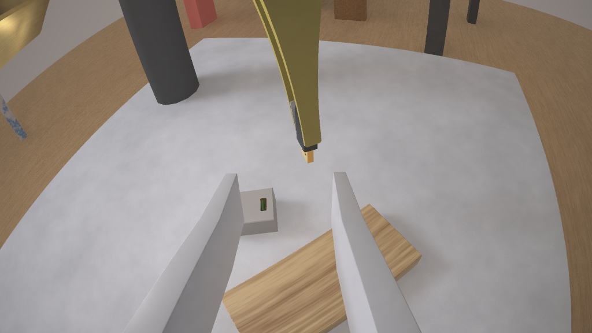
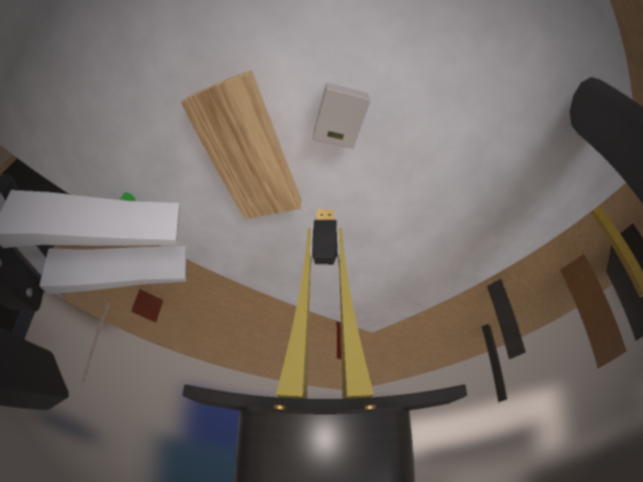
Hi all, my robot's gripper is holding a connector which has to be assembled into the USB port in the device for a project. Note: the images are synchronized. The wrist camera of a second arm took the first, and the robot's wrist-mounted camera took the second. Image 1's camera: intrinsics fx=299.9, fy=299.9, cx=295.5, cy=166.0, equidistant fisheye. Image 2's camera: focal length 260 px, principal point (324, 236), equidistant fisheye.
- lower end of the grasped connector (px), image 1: (307, 156)
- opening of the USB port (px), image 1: (263, 204)
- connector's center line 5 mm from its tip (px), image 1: (307, 151)
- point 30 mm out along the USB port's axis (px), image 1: (255, 179)
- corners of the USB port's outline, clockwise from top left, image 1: (260, 198), (266, 197), (266, 210), (260, 211)
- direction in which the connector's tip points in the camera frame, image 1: [0.05, 0.69, 0.72]
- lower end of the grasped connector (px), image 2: (325, 211)
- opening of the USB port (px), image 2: (335, 135)
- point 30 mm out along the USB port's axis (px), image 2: (336, 155)
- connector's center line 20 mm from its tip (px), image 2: (325, 232)
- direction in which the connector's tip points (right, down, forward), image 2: [0.02, -0.77, 0.63]
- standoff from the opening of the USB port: 43 mm
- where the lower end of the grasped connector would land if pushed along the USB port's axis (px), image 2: (326, 176)
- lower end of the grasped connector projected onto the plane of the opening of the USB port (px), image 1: (311, 195)
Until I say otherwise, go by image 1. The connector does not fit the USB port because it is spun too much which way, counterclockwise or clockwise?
counterclockwise
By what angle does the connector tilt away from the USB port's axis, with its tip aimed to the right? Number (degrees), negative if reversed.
-3
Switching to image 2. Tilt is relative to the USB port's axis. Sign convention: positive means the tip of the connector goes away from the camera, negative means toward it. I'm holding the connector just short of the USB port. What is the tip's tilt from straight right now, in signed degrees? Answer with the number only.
-3
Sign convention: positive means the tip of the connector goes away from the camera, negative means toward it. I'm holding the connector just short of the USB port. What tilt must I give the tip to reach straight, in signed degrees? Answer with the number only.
3
